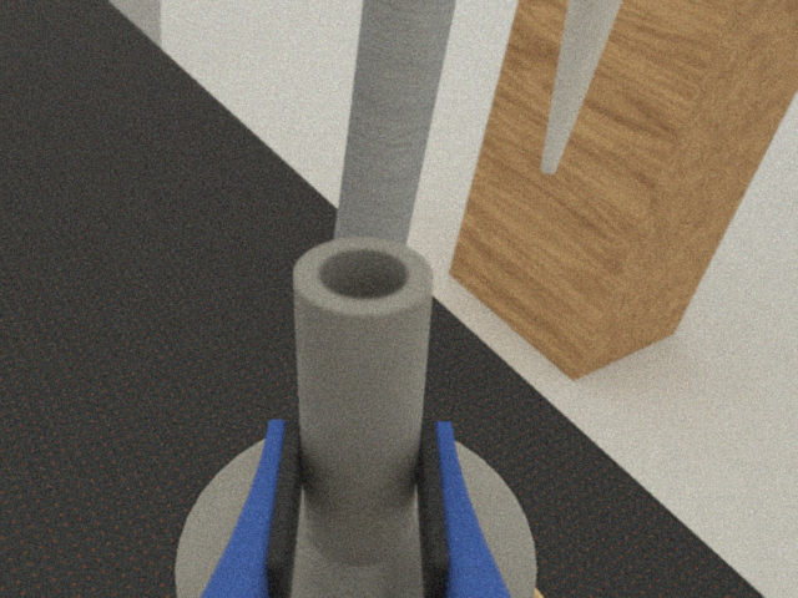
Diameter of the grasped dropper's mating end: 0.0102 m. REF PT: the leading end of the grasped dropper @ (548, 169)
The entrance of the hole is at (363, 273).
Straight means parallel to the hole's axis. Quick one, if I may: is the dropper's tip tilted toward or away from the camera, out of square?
Away
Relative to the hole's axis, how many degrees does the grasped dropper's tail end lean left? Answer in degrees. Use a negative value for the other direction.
-4.3
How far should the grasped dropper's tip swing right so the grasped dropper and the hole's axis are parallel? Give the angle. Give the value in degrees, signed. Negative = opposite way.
4.3
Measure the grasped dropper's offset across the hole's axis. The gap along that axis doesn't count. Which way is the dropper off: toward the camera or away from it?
Away from the camera, 17.3 mm.
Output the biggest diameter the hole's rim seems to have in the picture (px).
91
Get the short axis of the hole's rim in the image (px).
50
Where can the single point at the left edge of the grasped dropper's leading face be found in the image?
(540, 168)
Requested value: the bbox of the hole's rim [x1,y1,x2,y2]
[318, 249, 408, 299]
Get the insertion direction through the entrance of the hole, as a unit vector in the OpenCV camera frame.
[-0.04, 0.81, 0.58]
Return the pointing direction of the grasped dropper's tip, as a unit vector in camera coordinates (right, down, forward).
[-0.11, 0.75, 0.65]
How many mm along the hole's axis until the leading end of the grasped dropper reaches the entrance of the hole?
8.6 mm
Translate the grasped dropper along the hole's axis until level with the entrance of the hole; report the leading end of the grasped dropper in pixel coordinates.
(538, 223)
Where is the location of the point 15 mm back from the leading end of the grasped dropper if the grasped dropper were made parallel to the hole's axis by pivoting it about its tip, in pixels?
(567, 61)
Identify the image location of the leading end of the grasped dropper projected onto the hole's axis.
(364, 214)
